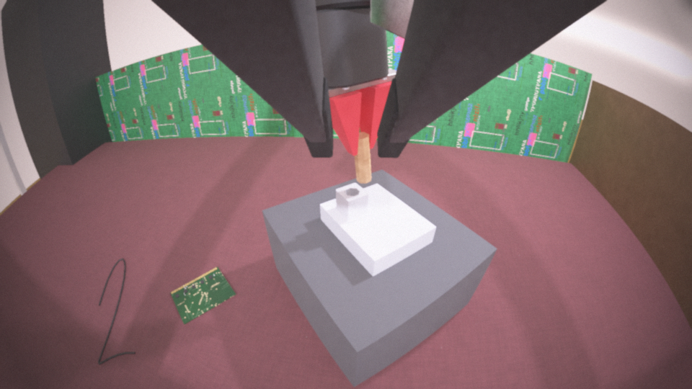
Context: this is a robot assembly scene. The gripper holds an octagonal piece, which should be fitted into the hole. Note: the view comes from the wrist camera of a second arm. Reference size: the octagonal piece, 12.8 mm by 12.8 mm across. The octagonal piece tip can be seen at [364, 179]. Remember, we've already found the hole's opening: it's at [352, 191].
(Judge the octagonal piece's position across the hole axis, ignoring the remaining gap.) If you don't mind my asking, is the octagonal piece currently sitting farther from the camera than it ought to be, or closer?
farther

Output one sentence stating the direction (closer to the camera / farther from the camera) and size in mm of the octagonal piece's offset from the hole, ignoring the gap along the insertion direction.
The octagonal piece is 3.8 mm farther from the camera.

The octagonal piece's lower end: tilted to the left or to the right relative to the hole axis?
right

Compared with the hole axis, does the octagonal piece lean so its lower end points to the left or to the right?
right

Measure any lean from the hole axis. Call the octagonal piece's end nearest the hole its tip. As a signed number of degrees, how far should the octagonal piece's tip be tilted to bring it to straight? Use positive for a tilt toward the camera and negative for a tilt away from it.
+4°

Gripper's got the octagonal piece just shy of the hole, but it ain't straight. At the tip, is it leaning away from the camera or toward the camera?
Away

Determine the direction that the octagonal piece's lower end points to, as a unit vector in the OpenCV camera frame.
[0.10, 0.79, 0.61]

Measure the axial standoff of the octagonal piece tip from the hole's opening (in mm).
11.4

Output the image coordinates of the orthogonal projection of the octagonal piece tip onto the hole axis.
[352, 181]

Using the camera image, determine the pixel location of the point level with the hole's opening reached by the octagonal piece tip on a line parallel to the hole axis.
[363, 189]
